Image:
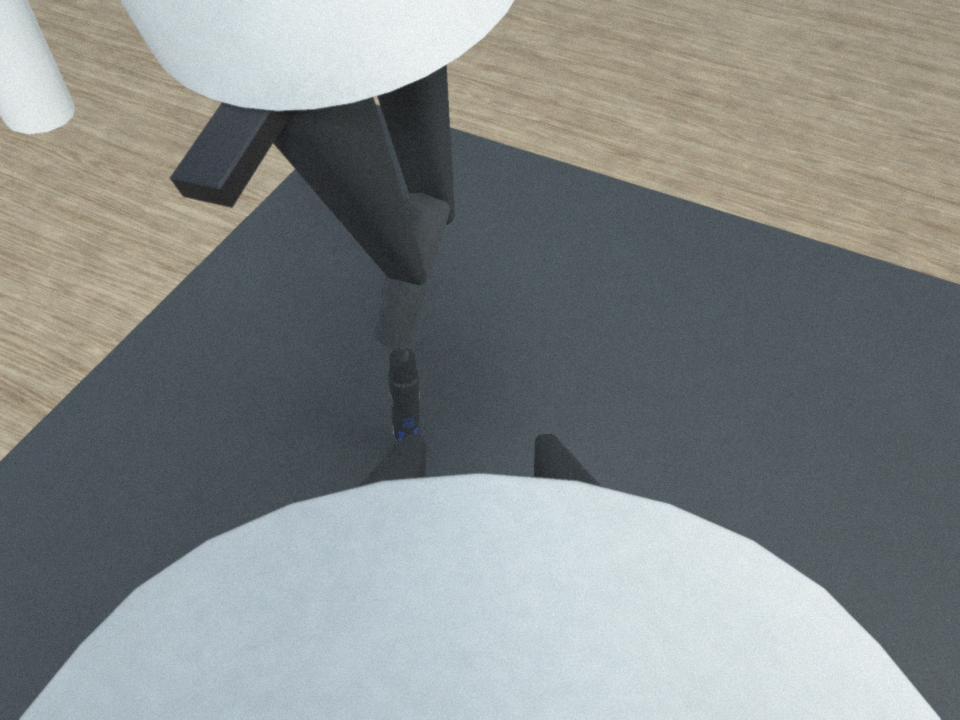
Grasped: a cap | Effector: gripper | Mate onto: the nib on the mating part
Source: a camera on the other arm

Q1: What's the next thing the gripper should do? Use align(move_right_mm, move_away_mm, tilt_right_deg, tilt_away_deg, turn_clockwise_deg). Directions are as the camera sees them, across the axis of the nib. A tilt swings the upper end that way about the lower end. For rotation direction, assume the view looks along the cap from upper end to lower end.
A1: align(3.0, 6.0, -16, -13, 0)
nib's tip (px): (401, 345)
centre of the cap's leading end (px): (392, 336)
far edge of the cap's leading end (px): (390, 325)
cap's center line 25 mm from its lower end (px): (408, 277)
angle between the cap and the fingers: 33.8 deg
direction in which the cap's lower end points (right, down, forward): [-0.29, 0.76, 0.58]
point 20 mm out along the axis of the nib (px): (399, 309)
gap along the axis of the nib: 12.7 mm
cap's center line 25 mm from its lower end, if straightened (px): (388, 286)
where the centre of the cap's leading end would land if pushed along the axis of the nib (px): (394, 358)
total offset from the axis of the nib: 6.7 mm
